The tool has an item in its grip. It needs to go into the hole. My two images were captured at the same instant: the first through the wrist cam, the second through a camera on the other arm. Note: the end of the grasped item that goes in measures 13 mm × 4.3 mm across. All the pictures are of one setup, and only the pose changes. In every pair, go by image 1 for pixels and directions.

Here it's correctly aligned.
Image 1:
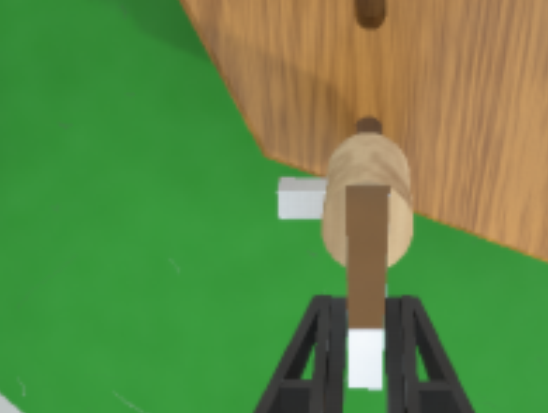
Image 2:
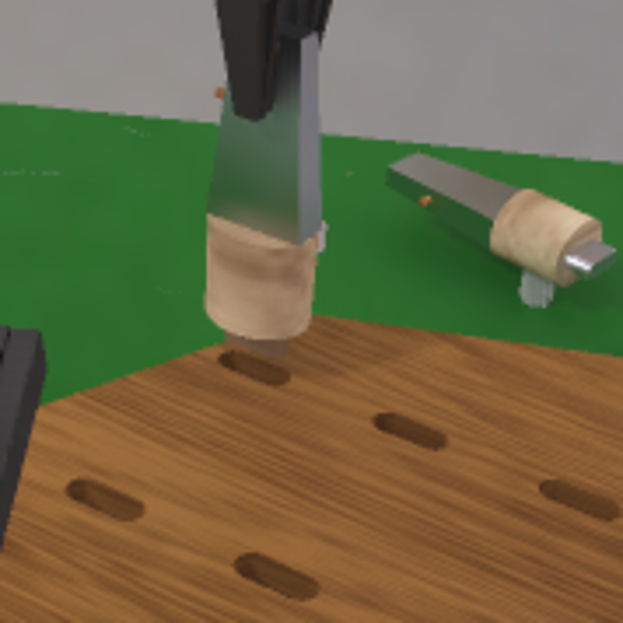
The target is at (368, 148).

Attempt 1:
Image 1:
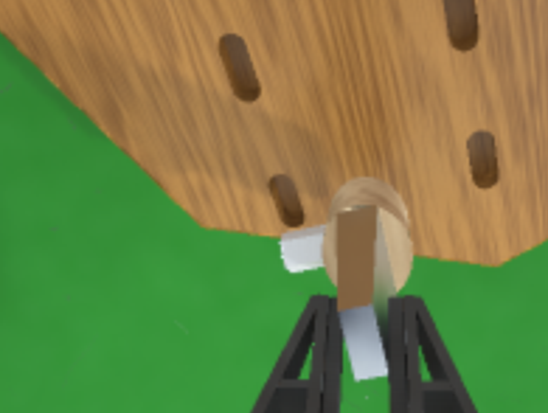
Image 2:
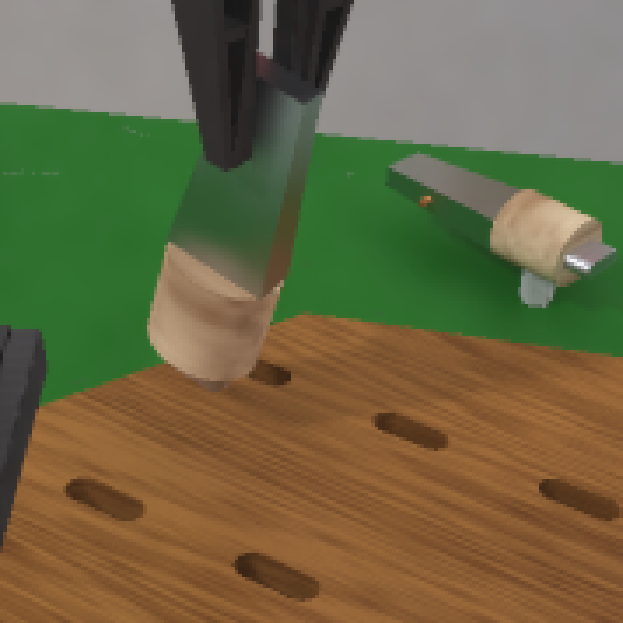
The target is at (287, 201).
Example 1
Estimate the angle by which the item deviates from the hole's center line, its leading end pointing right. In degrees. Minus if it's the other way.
+2
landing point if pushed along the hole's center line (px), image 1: (369, 186)
